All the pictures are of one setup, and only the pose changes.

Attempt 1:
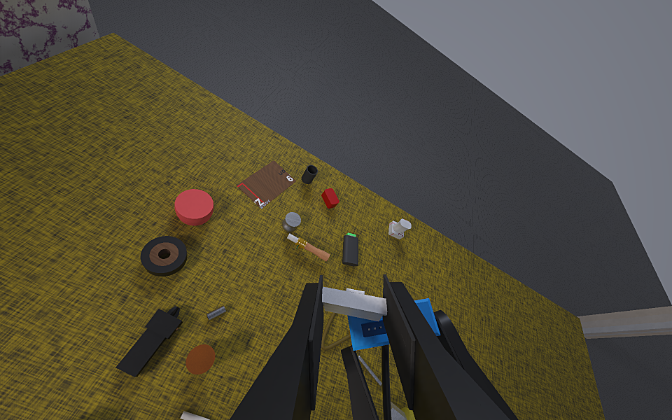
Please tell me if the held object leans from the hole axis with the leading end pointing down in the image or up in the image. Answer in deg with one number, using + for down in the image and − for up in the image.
6

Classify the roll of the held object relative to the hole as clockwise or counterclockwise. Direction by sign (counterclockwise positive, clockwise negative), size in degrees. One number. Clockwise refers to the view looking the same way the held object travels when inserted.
-20

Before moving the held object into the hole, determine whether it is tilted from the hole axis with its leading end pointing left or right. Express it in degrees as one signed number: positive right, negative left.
-4

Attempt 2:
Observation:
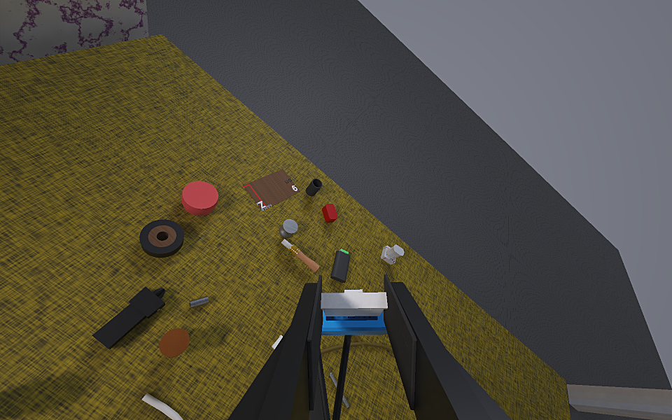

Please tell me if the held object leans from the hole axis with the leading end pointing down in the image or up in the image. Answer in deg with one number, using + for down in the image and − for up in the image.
0

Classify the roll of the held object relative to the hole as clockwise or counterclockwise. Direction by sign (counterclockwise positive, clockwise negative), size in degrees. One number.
0

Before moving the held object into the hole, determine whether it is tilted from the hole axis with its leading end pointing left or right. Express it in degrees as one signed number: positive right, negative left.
0

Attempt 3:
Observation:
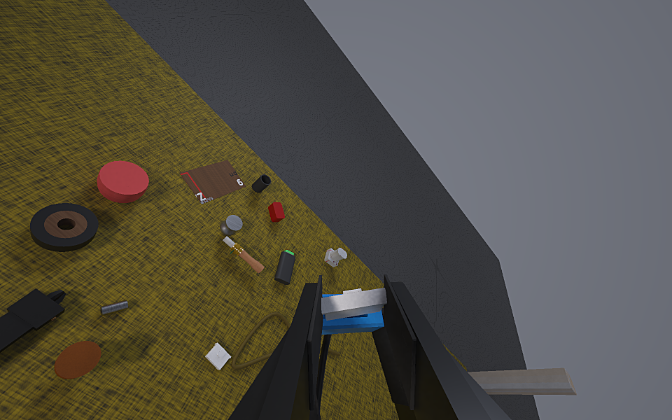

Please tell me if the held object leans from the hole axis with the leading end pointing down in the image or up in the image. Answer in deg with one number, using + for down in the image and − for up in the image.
-1

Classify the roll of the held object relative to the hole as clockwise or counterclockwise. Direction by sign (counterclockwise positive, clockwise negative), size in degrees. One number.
4

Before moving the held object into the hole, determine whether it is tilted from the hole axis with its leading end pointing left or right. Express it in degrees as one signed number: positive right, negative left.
15

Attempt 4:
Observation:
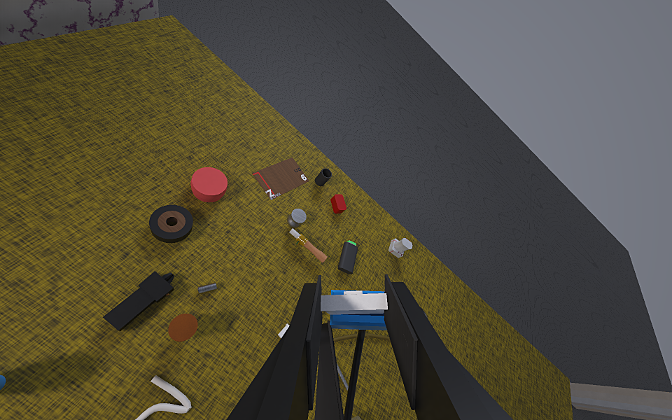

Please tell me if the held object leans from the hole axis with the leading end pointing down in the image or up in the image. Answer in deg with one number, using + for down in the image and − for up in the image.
-3

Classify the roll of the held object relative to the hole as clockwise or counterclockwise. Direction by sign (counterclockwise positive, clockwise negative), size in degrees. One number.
2

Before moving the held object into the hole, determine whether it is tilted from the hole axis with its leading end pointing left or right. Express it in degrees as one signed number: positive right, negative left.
6

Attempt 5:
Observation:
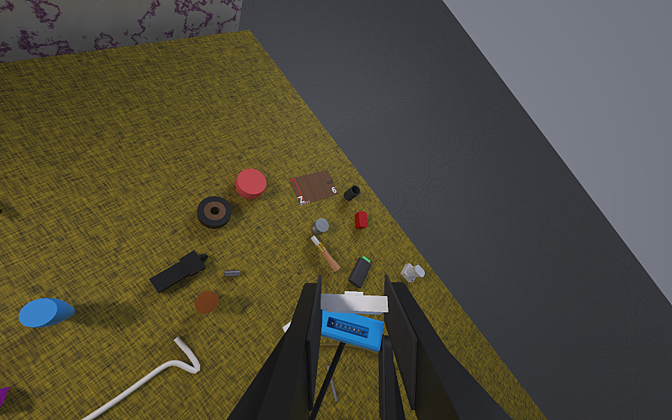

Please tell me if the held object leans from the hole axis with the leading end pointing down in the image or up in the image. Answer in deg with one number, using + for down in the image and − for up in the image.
-6

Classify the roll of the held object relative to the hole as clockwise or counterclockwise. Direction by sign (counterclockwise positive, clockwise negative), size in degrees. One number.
12

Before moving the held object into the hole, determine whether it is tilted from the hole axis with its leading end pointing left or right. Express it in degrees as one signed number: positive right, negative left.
1

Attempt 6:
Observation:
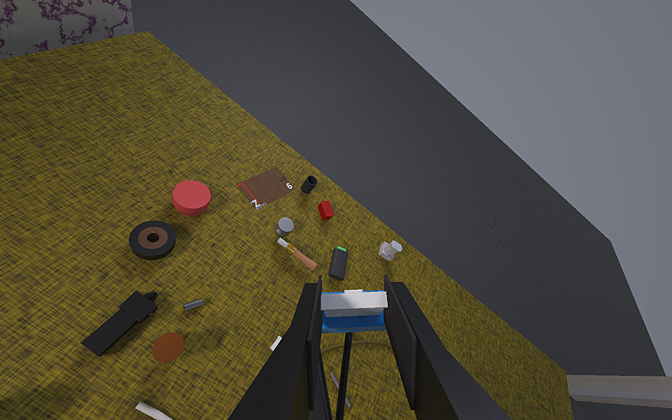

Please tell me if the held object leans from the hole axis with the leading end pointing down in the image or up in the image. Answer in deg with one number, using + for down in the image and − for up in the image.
0

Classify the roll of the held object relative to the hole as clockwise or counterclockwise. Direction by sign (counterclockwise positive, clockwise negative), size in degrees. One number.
0

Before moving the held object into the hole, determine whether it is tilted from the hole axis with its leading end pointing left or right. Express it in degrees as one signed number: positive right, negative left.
0
